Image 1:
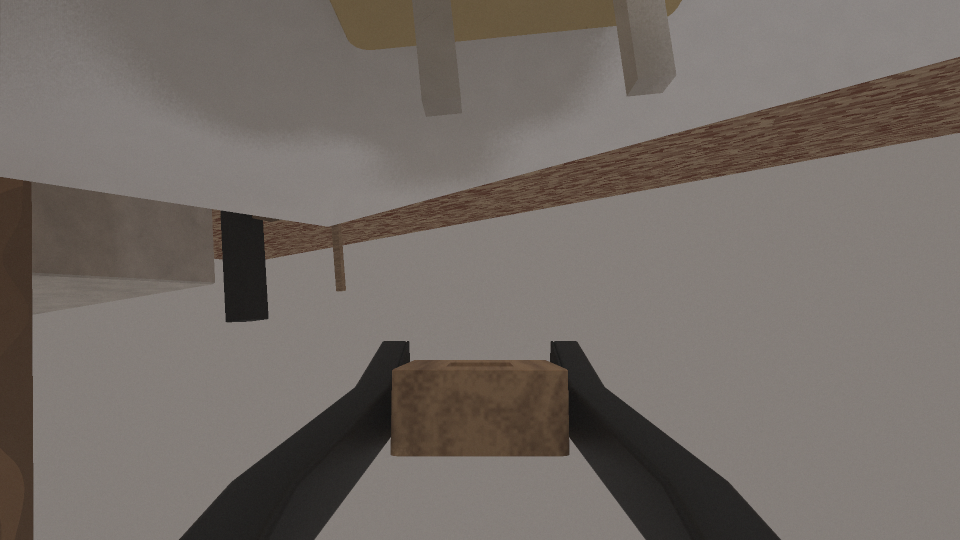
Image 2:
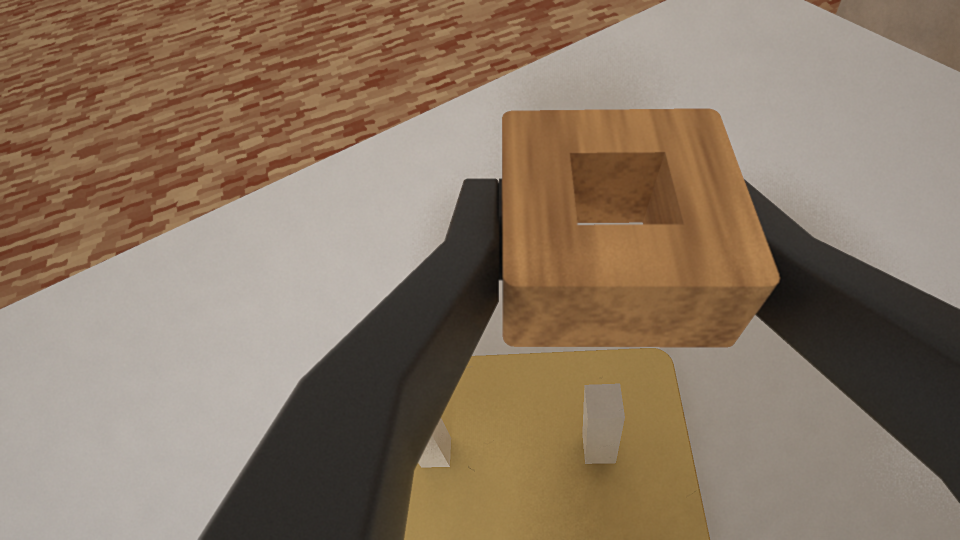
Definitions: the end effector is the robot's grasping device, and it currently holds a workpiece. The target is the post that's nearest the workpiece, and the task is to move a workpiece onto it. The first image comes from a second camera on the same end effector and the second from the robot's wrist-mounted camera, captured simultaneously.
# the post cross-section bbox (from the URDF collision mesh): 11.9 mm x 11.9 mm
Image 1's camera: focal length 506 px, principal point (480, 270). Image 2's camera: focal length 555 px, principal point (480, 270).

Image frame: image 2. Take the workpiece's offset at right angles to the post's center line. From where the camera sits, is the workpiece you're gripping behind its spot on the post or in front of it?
In front
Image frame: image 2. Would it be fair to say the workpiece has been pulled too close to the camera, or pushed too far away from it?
pulled
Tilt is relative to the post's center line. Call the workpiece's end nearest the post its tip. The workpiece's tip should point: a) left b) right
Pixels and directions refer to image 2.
b
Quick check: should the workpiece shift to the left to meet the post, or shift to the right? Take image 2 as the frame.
It should shift to the right.
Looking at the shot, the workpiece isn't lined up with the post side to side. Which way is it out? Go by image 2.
Left
